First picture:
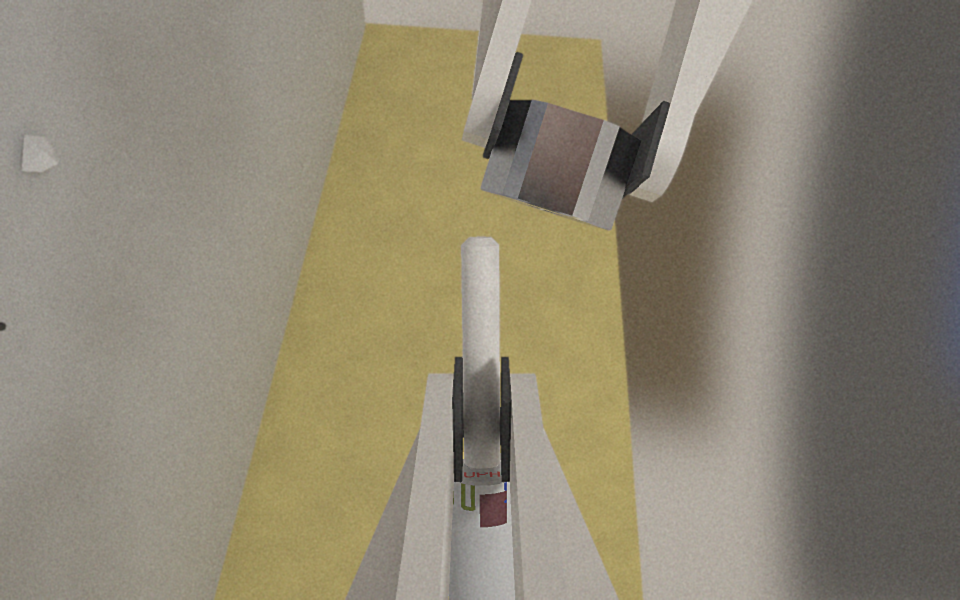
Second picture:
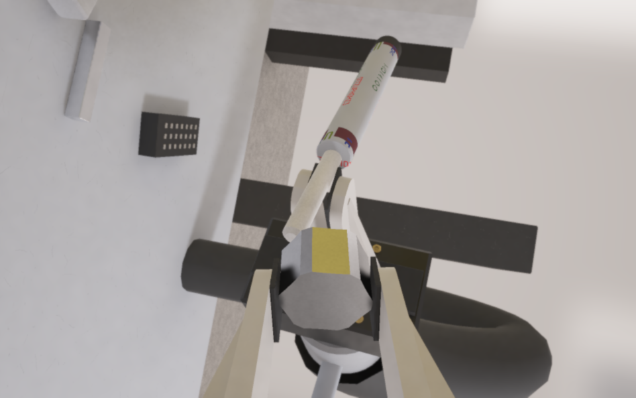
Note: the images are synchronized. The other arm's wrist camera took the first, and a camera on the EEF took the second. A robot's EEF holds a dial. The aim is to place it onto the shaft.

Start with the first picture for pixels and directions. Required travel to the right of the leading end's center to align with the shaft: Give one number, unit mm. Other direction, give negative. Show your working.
Leading end at (545, 210), shaft at (480, 237)
Gap along the axis ≈ 5.1 mm
Pushed straight on, it lands at (545, 236)
Its miss has a component of 65.0 px to the right
Scale that way ≈ 5.07 px/mm
Offset = 65.0 / 5.07 = 12.8 mm
Answer: -12.8
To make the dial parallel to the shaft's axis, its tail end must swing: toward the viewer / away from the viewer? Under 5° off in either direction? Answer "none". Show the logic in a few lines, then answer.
If it were straight, the dial would be seen about 88° from end-on
It's seen about 91° from end-on
Its tail end leans 91 - 88 = 3° away from the viewer, so its leading end points toward the viewer
Answer: none
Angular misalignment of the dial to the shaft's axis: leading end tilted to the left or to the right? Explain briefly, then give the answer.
Leading end at (545, 210)
10 mm back along its center line: (561, 161)
If it were straight, that would be at (545, 158)
The difference has a component of 15.9 px to the right
At about 5.15 px/mm, that's 15.9 / 5.15 = 3.1 mm
Its tail end leans asin(3.1 / 10) = 18° that way, so its leading end points to the left
Answer: left
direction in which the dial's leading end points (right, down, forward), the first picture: [-0.30, 0.95, 0.13]
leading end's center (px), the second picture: (324, 256)
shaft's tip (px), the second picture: (291, 238)
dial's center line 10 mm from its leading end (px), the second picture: (325, 281)
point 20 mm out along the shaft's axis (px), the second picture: (268, 284)
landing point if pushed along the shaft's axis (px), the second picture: (329, 245)
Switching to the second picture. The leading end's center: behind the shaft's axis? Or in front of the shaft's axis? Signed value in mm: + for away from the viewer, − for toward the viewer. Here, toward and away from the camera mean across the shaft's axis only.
-4.6
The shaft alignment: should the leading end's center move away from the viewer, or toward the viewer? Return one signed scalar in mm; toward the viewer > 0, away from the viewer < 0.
-4.6
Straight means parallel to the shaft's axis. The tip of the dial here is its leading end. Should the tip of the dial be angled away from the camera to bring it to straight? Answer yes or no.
no
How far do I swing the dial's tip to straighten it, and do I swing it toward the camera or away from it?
7°, toward the camera
